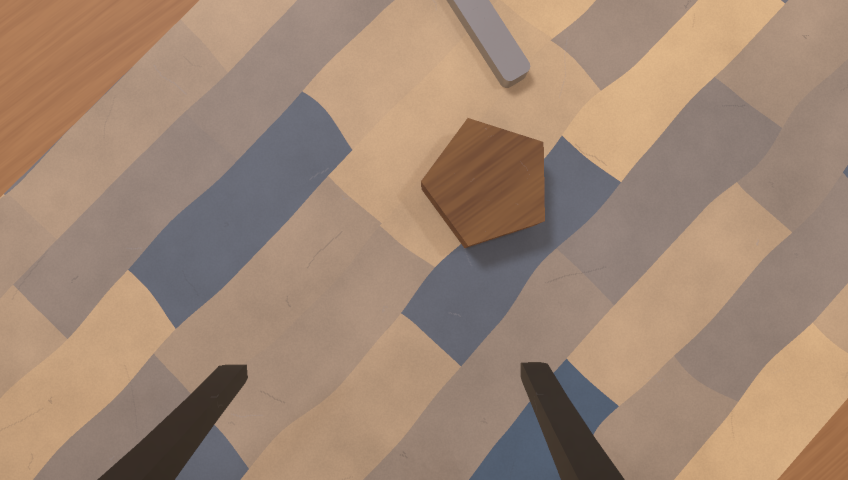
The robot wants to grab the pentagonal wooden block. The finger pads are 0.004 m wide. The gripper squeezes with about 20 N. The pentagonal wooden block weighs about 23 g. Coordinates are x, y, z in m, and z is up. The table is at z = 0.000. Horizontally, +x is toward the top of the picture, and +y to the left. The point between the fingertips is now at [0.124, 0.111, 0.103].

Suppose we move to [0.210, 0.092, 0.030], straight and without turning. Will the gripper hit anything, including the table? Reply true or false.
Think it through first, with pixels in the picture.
Path of the gripper's tip: [383, 370] to [447, 114]
Height above the table: 0.103 m to 0.030 m
Nothing is in the way.
Answer: false
